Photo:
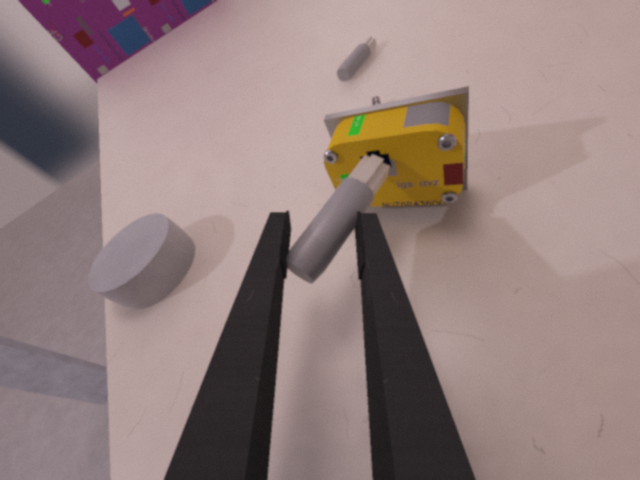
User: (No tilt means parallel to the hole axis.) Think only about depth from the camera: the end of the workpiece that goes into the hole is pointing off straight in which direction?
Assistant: Toward the camera

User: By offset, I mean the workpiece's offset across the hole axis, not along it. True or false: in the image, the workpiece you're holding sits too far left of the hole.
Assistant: False

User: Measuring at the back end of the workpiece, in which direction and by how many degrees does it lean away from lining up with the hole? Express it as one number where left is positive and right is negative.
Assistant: +17°

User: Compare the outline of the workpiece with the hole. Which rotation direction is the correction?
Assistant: Counterclockwise
